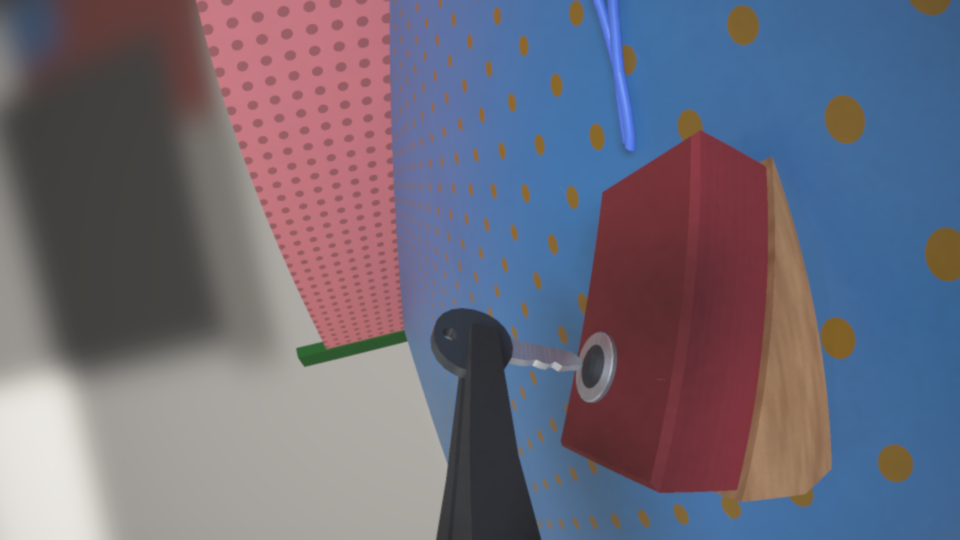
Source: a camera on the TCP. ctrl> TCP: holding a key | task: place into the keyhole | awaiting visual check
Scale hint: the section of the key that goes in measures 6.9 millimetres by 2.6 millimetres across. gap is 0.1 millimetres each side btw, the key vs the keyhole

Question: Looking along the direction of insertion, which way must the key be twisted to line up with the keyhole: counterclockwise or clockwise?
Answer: clockwise

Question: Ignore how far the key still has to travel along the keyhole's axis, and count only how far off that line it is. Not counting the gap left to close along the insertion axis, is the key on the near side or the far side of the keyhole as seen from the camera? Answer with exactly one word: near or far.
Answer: far

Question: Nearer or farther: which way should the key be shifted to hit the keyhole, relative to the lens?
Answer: Nearer
